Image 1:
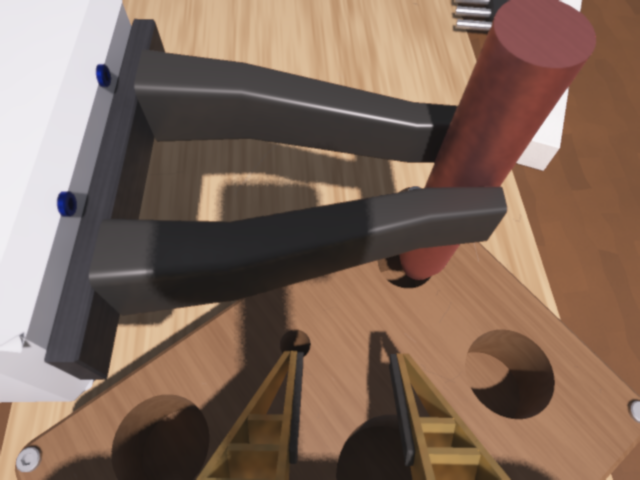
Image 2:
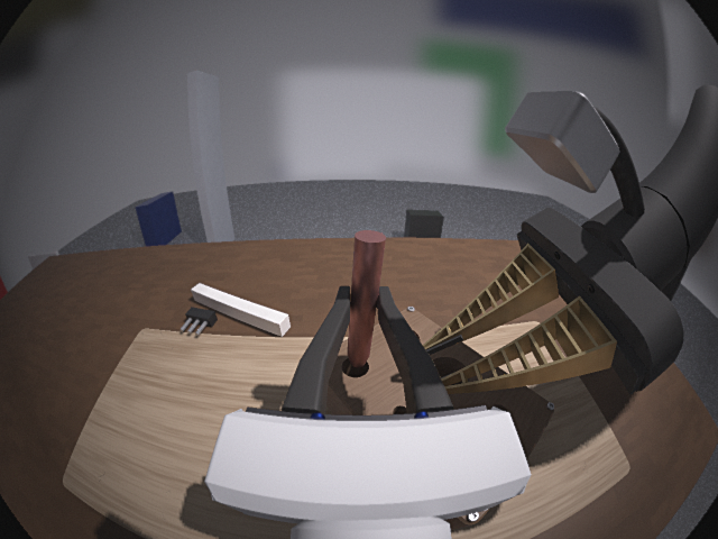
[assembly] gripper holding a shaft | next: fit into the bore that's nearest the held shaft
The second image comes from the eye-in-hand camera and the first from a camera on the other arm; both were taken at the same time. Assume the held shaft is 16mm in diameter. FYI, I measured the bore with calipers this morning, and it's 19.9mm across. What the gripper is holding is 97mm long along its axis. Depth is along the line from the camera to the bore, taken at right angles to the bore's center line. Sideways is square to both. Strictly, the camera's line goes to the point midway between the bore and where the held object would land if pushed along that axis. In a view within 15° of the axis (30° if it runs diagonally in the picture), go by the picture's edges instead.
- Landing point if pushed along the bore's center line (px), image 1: [416, 266]
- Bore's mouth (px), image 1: [405, 262]
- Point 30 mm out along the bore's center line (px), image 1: [423, 218]

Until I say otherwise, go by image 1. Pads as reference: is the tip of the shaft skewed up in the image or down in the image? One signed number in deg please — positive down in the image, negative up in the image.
-3

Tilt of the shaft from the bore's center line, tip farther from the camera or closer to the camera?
Farther
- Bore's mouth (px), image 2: [355, 366]

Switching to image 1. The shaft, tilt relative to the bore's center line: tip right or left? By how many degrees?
Left, 1°

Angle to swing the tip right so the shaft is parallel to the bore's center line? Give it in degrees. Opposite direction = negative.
1
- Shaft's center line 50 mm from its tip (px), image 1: [458, 188]
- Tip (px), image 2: [357, 361]
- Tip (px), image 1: [417, 264]
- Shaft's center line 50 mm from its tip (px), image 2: [363, 308]
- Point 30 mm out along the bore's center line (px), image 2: [355, 338]
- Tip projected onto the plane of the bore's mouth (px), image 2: [357, 363]
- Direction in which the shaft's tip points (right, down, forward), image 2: [-0.07, 0.86, 0.50]
